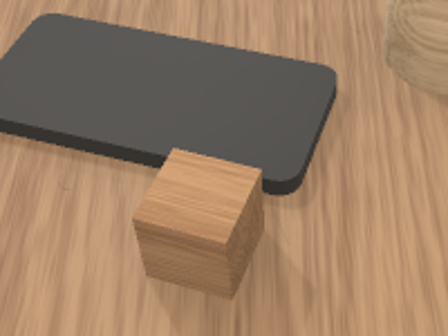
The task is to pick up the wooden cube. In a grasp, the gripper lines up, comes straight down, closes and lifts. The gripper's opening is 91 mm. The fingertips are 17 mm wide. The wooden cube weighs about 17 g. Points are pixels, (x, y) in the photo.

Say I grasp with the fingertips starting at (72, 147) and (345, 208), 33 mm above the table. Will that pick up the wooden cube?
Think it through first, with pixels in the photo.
Way in: clear.
Between the pads: nothing. They close 2 mm short of it.
Answer: No.
